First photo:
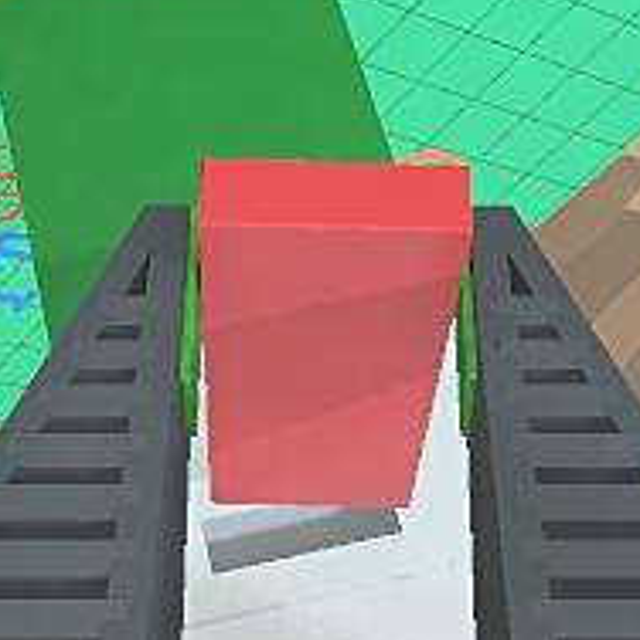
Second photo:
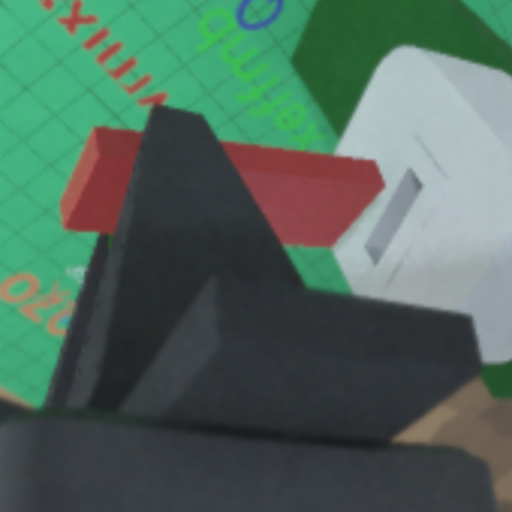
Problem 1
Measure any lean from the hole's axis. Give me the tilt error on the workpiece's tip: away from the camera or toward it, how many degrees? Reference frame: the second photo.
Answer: Away from the camera, 3°
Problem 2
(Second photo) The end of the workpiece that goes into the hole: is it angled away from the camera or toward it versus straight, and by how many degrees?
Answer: Away from the camera, 3°
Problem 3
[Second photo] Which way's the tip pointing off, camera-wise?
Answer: Away from the camera.
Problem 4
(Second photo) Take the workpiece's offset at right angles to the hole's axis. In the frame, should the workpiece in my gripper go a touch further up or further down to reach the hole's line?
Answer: down
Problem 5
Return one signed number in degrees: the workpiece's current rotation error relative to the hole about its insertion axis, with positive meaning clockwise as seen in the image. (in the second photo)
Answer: 15
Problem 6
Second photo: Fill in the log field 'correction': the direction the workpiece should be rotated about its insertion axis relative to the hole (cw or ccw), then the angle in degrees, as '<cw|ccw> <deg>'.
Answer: ccw 15
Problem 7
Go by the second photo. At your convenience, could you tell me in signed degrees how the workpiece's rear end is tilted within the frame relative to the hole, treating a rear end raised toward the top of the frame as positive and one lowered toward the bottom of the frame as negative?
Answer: -2°
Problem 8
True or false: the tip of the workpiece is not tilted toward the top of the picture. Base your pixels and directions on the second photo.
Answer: False
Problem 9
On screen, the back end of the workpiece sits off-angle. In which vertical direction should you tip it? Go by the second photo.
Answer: Up
